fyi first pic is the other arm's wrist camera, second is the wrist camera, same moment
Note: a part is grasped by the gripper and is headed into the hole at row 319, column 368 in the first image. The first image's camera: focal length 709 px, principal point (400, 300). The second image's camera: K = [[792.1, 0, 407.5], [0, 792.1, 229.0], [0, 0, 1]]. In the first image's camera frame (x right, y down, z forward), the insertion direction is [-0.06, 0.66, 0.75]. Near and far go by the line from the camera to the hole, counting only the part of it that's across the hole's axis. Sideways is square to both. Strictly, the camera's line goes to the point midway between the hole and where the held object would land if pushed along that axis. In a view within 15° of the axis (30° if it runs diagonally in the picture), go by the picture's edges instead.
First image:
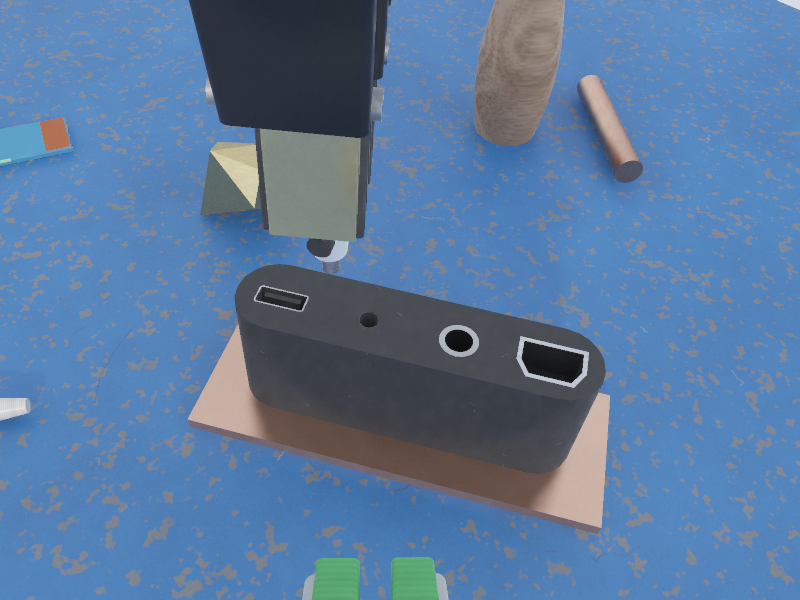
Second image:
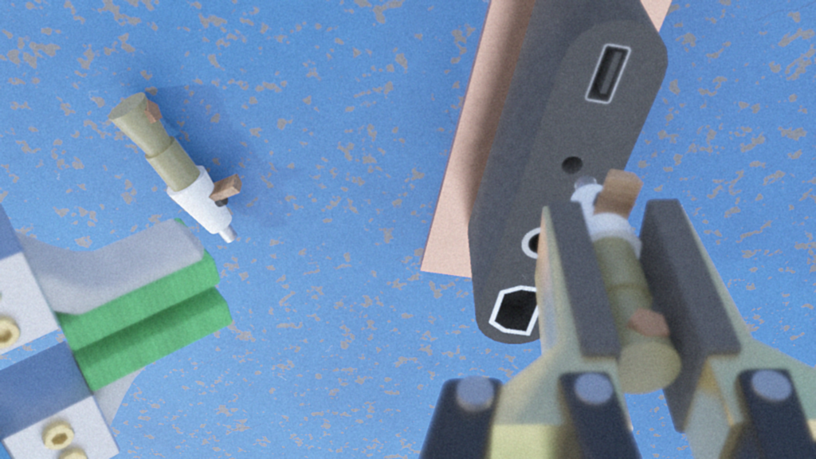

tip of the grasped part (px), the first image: (331, 267)
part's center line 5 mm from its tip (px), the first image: (330, 252)
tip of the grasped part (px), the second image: (585, 184)
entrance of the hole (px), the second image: (572, 165)
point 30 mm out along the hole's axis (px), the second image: (597, 253)
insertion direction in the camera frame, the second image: [0.00, -0.63, 0.77]
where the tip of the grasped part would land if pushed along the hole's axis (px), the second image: (569, 131)
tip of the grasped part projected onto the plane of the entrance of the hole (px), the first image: (332, 321)

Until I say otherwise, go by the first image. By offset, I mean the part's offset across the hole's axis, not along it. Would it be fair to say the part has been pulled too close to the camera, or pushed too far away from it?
pulled

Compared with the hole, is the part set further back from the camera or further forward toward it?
Further forward

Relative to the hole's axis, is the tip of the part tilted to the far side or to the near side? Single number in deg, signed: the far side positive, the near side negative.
0

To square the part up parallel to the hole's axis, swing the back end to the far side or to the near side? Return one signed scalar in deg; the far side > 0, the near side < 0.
0

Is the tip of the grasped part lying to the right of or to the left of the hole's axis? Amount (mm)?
left, 9.1 mm

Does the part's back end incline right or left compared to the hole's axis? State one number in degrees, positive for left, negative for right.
2
